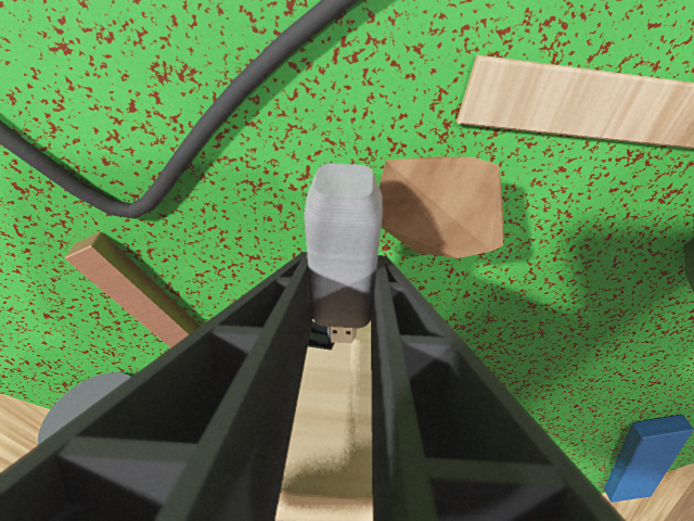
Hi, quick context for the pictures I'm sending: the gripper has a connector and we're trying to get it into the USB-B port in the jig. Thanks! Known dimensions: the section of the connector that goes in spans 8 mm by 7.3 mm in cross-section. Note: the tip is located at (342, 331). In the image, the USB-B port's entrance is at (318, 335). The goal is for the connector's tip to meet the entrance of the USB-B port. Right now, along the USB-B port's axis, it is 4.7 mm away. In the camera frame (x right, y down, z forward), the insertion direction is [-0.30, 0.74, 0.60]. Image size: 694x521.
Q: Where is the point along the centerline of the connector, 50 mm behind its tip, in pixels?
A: (344, 189)

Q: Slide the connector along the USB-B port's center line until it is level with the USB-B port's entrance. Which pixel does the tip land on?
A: (337, 342)

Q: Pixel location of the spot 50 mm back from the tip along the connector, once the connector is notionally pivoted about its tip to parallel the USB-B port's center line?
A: (414, 174)

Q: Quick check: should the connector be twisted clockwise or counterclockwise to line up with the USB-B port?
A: counterclockwise

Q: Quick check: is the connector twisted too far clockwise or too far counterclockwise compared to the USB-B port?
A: clockwise

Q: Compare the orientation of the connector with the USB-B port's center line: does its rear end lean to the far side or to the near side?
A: Near side

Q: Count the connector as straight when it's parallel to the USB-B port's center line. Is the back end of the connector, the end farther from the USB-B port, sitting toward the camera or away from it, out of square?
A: Toward the camera

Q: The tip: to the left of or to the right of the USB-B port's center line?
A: Right

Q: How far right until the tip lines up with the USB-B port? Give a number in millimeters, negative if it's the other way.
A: -5.6

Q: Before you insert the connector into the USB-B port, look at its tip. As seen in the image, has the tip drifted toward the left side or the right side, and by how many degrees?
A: The right side, 13 degrees

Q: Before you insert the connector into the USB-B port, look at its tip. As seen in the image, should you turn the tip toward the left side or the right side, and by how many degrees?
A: The left side, 13 degrees

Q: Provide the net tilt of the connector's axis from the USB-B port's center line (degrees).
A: 19 degrees
